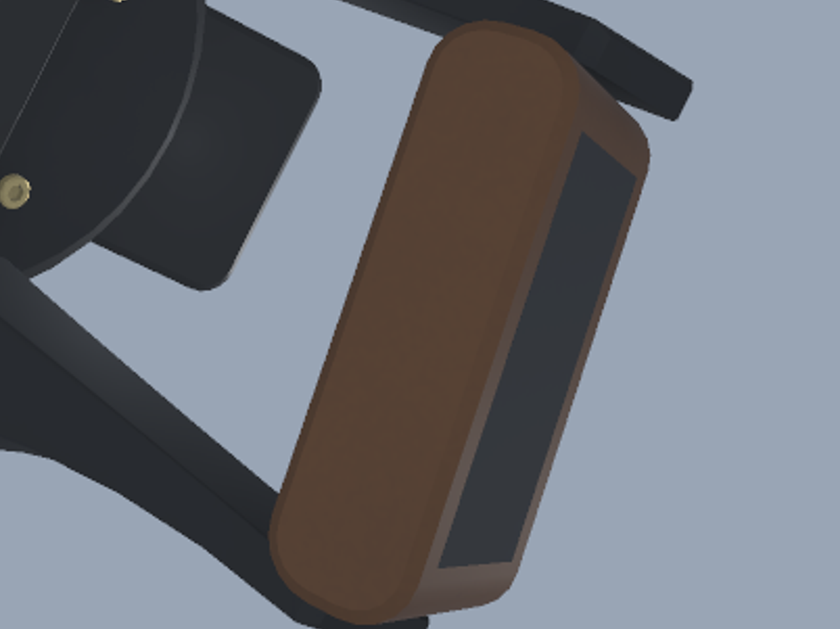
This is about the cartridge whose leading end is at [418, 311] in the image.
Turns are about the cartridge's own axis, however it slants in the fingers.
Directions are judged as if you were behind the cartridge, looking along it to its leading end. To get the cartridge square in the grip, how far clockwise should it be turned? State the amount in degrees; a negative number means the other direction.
-8
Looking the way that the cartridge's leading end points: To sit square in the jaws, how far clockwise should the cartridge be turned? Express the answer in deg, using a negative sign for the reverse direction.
-8
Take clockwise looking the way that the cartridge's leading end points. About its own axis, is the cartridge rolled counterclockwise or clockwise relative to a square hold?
Clockwise
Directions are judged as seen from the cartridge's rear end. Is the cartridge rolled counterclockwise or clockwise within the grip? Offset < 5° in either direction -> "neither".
Clockwise
